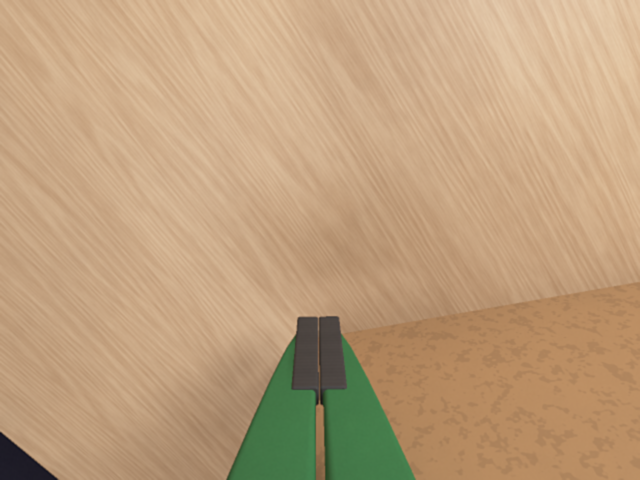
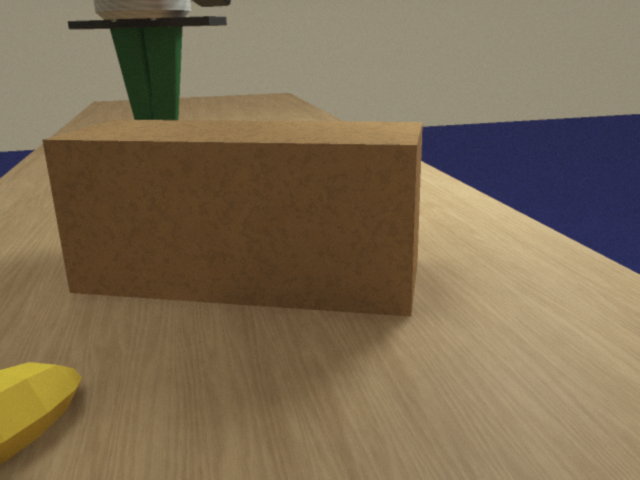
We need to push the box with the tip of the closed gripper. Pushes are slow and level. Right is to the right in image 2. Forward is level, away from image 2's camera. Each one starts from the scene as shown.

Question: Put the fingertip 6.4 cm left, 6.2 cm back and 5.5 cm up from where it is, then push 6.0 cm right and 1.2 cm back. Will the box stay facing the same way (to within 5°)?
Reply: Yes

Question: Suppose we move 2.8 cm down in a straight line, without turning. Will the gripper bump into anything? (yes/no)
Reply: no

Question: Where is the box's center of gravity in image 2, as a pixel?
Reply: (246, 207)

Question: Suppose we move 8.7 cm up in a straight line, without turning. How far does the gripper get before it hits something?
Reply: All the way

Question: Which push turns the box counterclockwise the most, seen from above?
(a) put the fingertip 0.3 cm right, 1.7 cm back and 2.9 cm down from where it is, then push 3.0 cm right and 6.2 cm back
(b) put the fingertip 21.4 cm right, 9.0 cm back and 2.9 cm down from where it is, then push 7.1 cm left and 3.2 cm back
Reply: (a)

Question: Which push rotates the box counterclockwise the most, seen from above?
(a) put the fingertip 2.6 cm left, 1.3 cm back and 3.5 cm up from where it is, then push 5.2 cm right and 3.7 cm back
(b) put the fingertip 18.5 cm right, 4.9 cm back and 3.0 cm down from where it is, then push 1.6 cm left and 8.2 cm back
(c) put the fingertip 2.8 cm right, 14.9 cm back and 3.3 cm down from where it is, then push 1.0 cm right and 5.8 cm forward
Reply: (a)

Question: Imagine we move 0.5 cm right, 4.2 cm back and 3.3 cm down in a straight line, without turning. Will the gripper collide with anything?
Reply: Yes
